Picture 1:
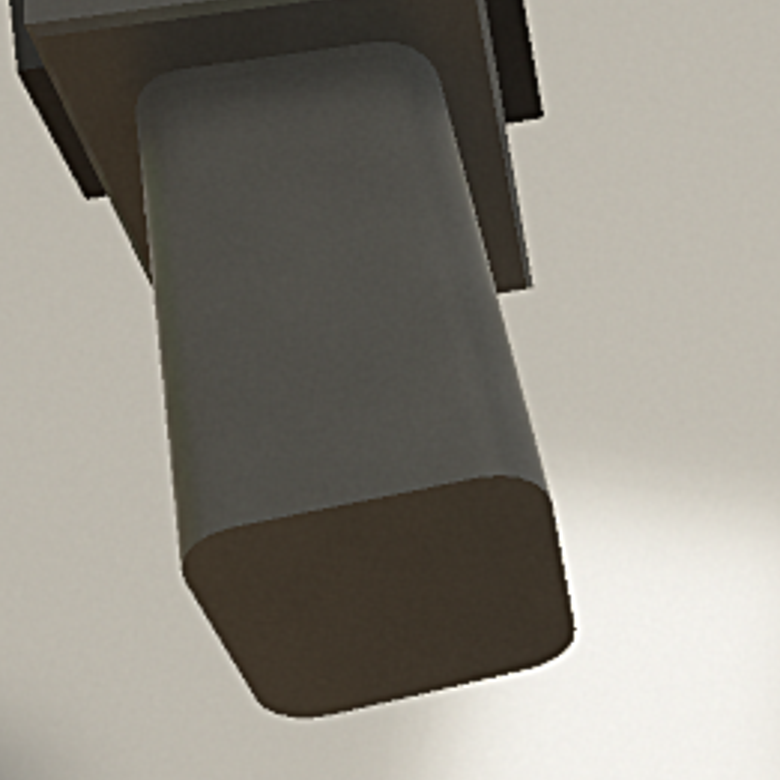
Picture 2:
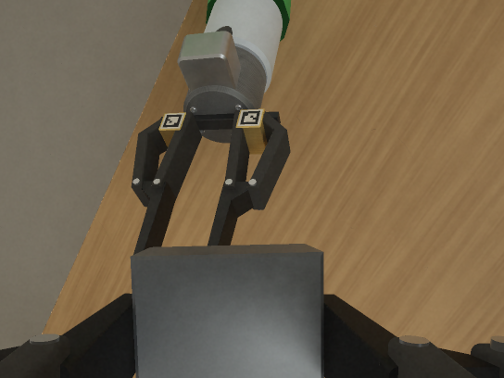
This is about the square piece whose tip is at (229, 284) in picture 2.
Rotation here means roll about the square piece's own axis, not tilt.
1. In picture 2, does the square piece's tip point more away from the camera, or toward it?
Away

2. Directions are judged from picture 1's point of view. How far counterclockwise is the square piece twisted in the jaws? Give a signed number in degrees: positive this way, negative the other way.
-2

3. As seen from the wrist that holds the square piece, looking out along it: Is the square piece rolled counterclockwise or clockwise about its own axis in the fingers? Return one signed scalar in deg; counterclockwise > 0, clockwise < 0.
2

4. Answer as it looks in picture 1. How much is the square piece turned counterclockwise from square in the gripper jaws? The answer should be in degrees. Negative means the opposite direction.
-2
